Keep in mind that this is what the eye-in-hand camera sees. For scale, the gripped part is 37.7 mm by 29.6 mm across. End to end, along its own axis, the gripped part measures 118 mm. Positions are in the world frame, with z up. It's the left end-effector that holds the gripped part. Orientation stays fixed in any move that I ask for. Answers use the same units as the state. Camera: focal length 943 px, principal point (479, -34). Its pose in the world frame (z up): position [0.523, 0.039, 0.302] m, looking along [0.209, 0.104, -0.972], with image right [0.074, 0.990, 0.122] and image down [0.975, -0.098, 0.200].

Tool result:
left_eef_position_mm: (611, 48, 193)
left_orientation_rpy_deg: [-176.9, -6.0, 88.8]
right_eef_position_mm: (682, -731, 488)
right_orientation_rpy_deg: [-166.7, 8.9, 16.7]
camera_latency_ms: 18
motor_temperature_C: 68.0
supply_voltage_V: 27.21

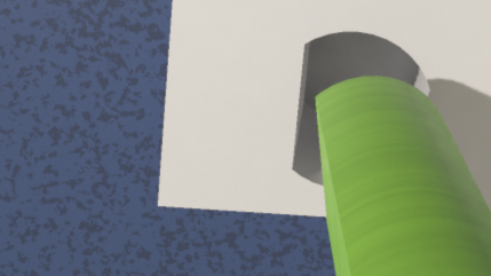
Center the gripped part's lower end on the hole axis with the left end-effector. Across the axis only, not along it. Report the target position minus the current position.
(-2, -4, 0)

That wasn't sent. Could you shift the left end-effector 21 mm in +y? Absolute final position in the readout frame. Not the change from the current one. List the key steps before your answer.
Now at (611, 48, 193)
Move by (0, 21, 0)
x: 611 + 0 = 611
y: 48 + 21 = 69
z: 193 + 0 = 193
So: (611, 69, 193)

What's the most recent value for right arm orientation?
[-166.7, 8.9, 16.7]
